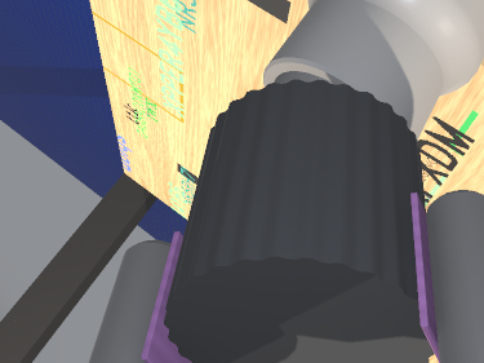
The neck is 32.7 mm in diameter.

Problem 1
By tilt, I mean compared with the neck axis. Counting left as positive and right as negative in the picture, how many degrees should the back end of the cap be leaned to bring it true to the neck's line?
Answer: 22.3°
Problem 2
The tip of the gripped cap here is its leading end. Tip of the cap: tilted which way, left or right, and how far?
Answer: 22.3° to the left
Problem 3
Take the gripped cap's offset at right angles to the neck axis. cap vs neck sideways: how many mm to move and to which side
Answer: 1 mm, left
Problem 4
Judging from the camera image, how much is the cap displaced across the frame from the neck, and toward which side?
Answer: 1 mm toward the right
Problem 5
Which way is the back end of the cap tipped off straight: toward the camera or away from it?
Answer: The back end is tipped toward the camera.
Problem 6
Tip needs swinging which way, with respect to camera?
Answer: Toward the camera.
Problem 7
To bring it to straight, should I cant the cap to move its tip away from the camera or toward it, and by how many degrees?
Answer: Tip toward the camera, 19.2°
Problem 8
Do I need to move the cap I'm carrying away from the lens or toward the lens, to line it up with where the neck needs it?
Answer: I need to move it away from the lens.
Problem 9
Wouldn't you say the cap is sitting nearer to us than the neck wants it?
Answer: Yes
